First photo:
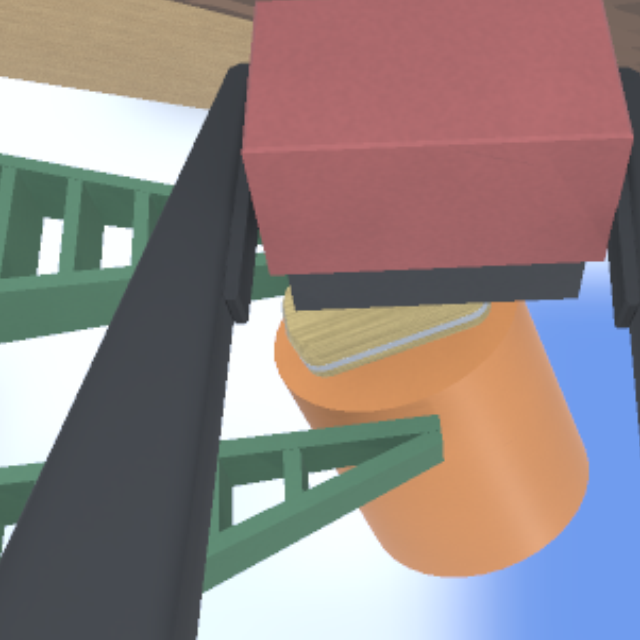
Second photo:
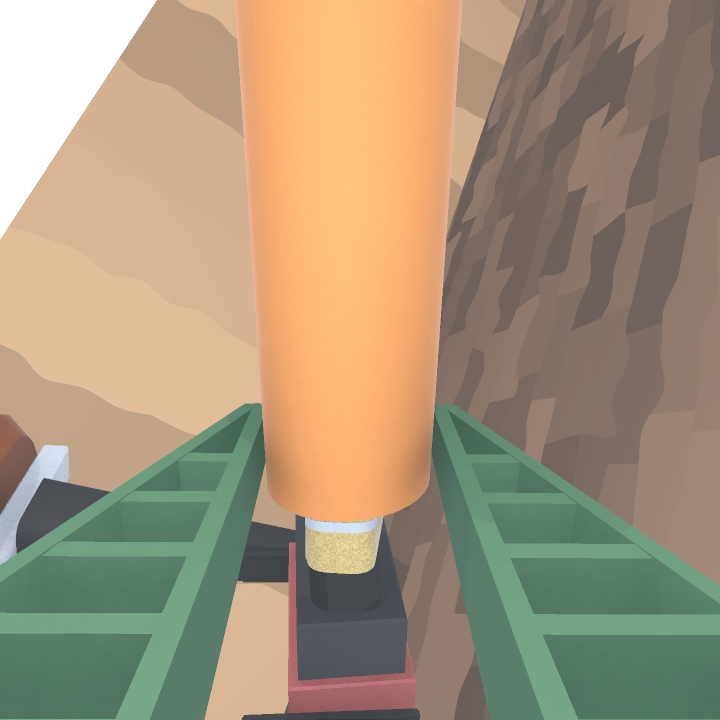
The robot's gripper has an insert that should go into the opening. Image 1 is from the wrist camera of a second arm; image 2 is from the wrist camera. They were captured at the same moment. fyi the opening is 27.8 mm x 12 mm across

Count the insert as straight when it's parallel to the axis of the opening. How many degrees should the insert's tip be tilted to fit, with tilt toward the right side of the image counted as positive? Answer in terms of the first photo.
11°

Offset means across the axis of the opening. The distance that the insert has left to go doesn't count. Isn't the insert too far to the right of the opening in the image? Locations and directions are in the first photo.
No

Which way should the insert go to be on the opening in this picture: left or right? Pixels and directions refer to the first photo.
right
